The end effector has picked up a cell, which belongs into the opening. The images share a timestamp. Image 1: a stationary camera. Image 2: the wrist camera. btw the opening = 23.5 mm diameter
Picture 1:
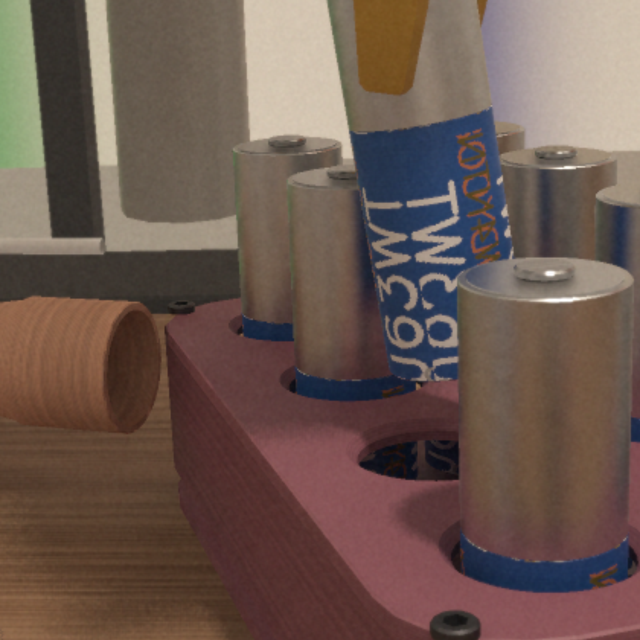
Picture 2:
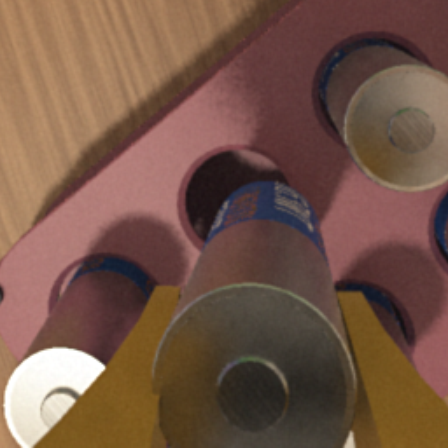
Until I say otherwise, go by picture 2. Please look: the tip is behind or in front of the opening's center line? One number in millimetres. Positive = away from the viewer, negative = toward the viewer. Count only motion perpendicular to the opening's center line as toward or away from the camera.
1.6

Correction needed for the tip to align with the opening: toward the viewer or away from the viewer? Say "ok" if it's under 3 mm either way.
ok

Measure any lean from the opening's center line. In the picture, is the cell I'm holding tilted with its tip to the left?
No

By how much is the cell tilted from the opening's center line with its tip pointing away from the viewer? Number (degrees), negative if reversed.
8

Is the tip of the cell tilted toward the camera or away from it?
away

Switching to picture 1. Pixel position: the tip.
(458, 360)

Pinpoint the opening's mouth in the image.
(434, 447)

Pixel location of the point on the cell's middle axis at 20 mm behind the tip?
(437, 232)

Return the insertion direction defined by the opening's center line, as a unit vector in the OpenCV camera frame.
[0.04, 0.96, 0.28]

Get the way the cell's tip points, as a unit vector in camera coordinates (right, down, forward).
[0.18, 0.95, 0.25]

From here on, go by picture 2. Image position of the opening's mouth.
(238, 205)

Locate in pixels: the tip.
(267, 234)

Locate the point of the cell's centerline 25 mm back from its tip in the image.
(263, 268)

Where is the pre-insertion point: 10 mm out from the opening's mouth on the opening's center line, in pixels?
(236, 220)

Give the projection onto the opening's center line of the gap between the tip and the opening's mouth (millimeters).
12.1 mm

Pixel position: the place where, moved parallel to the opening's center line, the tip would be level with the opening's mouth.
(266, 214)

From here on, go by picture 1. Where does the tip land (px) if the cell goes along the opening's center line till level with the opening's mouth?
(459, 435)

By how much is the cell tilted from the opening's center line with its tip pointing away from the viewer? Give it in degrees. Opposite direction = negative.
-1
